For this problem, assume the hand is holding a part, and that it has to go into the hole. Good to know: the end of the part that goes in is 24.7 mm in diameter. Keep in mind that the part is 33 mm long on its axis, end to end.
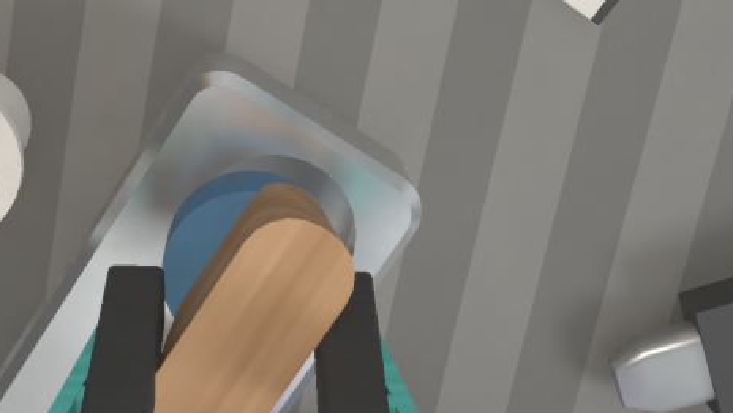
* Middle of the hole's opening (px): [272, 235]
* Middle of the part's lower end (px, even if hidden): [250, 248]
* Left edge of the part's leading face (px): [171, 249]
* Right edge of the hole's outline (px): [356, 234]
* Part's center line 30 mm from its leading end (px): [249, 330]
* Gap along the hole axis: 6.3 mm
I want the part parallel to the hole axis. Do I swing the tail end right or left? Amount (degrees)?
0 deg
